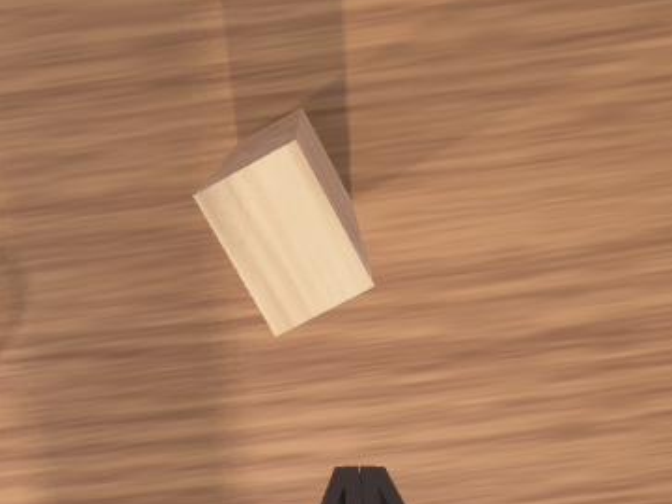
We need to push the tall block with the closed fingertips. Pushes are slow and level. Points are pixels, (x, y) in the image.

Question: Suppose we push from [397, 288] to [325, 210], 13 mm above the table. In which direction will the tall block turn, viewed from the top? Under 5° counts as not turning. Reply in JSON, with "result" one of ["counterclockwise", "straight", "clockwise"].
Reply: {"result": "straight"}
